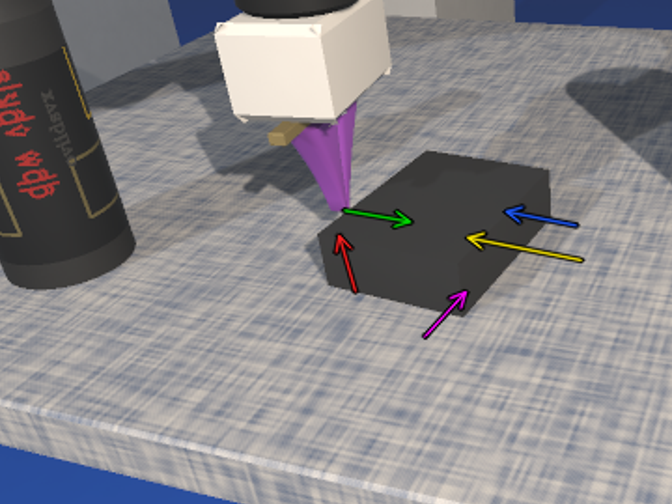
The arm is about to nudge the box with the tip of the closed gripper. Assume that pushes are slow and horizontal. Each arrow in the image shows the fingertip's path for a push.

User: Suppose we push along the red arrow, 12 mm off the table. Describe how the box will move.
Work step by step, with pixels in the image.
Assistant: The push goes from [355, 291] to [339, 235].
In the image, it goes mostly up.
The center of mass is at [443, 225]. Projected to the push's height, it's at [443, 230].
The push's line passes left of the center of mass.
Pushing up, left of the center of mass, turns it clockwise.
Answer: It slides, and turns clockwise by about 30° (seen from above).
